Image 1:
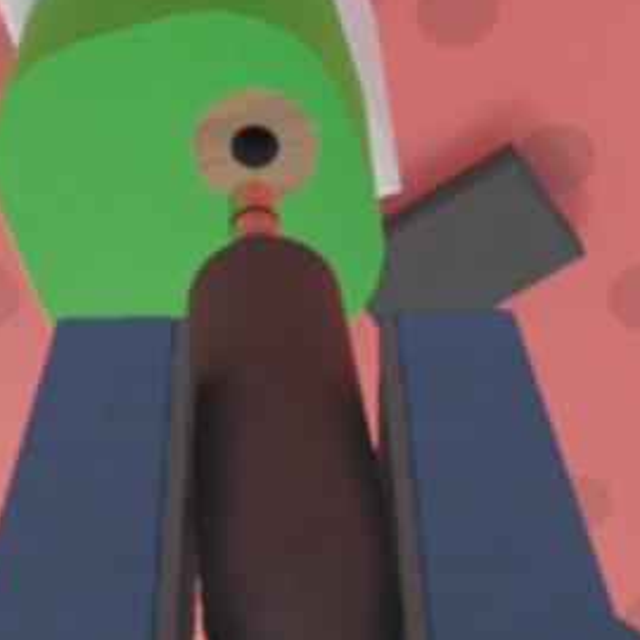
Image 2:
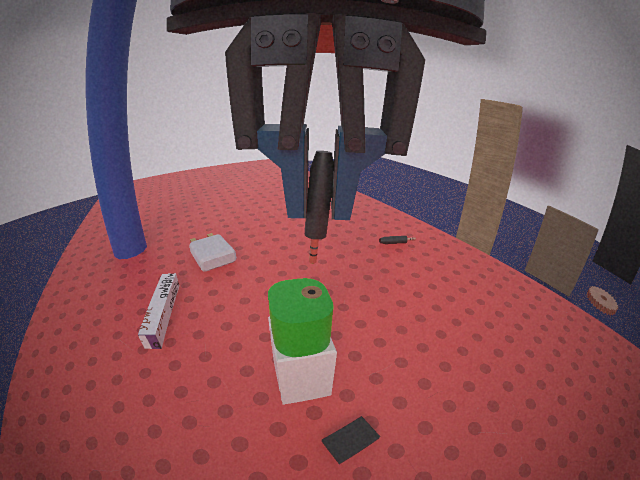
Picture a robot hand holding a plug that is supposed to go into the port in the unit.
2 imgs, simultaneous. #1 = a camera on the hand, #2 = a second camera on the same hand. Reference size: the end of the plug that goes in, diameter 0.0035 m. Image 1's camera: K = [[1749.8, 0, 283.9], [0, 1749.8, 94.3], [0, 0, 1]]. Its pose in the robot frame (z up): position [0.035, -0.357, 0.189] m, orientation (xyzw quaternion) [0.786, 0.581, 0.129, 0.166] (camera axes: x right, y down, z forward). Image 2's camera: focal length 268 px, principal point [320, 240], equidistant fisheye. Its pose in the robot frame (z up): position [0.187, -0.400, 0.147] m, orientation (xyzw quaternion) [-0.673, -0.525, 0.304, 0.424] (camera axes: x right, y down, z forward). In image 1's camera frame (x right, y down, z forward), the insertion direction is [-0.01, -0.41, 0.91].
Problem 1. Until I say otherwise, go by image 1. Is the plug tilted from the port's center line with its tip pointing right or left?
left
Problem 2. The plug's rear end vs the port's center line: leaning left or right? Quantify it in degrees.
right, 4°
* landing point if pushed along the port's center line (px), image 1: [252, 110]
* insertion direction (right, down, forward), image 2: [-0.04, 0.89, 0.46]
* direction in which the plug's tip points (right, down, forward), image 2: [-0.10, 0.89, 0.45]
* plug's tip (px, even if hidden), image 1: [251, 199]
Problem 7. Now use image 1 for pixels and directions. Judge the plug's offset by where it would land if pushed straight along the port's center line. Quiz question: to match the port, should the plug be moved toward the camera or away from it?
Away from it
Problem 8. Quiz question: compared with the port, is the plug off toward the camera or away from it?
Toward it
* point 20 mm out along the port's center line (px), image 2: [312, 255]
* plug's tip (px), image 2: [312, 262]
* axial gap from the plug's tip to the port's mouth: 14.6 mm
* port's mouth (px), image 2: [311, 292]
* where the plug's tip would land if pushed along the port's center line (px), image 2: [311, 288]
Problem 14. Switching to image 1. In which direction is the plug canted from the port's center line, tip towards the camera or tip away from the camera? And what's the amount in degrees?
away, 1°
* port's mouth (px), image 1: [254, 146]
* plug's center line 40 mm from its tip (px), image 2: [321, 174]
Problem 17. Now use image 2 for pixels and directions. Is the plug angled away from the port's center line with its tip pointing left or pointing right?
left
